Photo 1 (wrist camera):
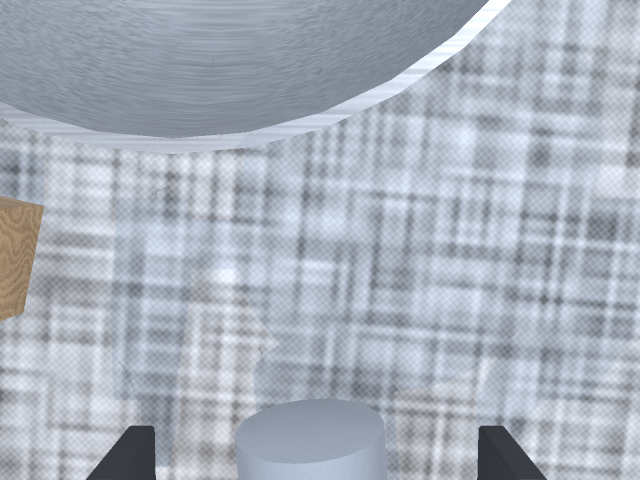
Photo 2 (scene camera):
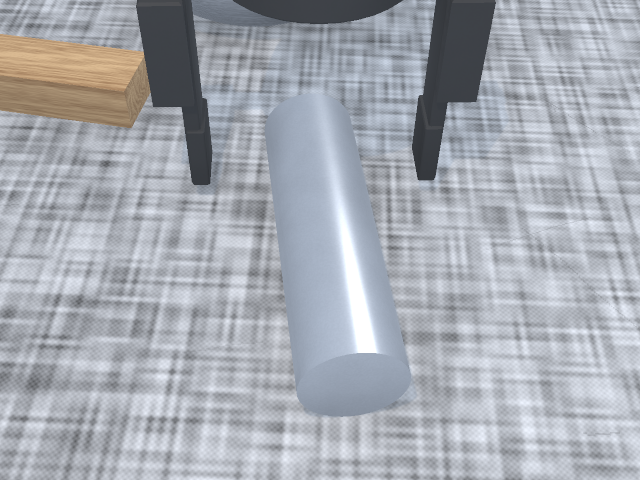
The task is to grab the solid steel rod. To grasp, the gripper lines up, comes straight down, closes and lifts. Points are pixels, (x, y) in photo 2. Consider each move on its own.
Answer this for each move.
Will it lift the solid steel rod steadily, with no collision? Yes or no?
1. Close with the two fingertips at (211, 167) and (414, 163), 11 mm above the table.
No
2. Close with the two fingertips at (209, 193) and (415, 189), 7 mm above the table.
No
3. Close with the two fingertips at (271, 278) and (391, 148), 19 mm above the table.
No
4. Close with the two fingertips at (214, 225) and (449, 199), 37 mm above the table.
No
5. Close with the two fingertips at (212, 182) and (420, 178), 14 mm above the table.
No
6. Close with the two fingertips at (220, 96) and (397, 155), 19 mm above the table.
No
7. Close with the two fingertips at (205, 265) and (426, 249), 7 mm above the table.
Yes
